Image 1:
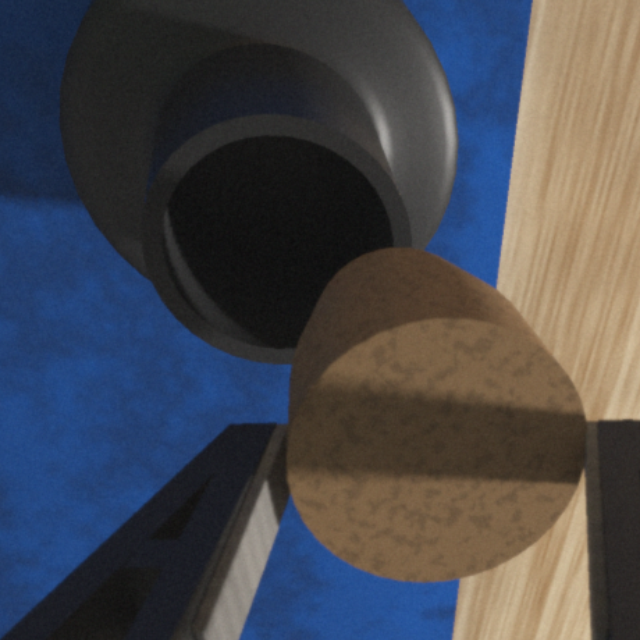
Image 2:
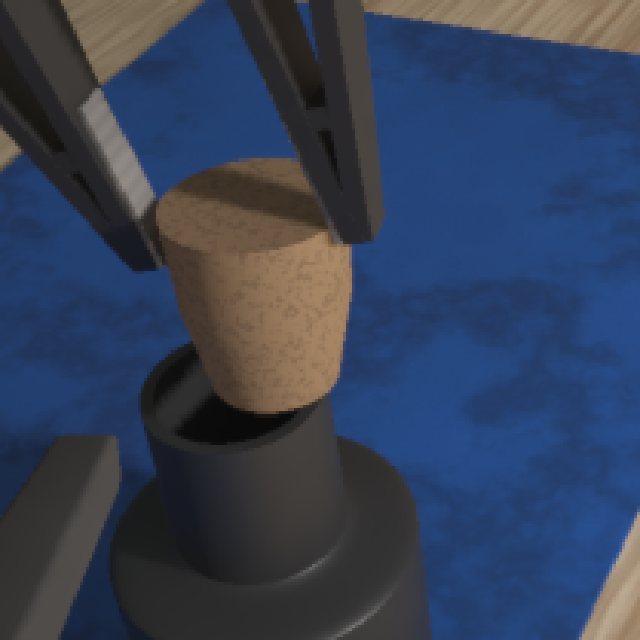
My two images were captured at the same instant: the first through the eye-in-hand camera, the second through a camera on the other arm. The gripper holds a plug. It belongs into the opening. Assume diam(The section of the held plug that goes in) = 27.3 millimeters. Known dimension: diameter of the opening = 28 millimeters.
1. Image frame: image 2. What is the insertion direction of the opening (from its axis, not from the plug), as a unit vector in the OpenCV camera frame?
[0.07, 0.78, 0.63]
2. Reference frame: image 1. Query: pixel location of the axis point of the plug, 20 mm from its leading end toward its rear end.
(423, 403)
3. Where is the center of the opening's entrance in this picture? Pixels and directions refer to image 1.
(281, 249)
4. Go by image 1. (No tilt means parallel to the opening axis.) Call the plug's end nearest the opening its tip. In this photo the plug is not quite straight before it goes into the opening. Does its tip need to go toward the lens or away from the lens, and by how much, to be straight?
Toward the lens, 5°
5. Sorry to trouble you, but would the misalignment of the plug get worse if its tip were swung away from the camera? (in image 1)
Yes
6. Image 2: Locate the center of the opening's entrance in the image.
(232, 388)
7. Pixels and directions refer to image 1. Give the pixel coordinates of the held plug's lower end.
(399, 329)
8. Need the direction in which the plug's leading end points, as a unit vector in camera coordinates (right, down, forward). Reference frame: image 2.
[0.05, 0.83, 0.56]
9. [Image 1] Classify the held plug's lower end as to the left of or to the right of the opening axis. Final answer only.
right
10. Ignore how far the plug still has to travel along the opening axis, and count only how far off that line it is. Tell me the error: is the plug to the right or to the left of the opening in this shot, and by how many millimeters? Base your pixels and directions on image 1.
To the right, 12.1 millimeters
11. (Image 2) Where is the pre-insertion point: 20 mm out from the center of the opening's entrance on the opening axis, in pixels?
(213, 298)
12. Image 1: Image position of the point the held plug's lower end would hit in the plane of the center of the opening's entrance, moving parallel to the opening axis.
(387, 288)
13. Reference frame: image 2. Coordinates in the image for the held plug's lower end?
(276, 373)
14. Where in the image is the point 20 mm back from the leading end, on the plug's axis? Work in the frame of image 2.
(262, 271)
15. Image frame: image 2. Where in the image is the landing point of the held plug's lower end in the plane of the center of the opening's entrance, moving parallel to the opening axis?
(285, 425)
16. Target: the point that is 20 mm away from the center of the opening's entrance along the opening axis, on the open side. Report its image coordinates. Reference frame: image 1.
(290, 324)
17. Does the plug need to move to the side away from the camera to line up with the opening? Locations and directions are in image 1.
No
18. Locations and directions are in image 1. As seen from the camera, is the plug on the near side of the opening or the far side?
far
